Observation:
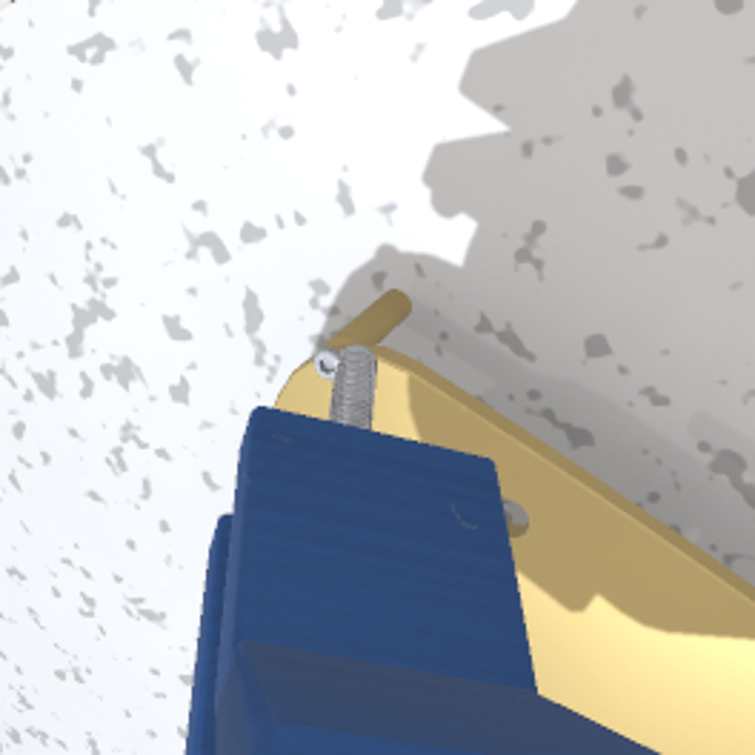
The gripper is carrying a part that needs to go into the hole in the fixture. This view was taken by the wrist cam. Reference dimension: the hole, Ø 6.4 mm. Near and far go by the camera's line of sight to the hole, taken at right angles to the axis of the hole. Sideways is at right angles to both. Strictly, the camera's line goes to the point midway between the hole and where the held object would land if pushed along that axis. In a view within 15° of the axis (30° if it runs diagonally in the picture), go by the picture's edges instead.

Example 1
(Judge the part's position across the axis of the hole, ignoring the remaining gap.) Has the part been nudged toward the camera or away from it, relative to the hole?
Toward it
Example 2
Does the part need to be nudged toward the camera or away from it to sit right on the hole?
Away from it
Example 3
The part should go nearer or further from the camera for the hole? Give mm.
Further, 12.5 mm.
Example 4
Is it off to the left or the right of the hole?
left
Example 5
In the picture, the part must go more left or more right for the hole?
More right
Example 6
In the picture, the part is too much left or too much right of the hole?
Too much left
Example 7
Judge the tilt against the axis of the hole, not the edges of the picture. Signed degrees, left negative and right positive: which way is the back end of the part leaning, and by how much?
+22°
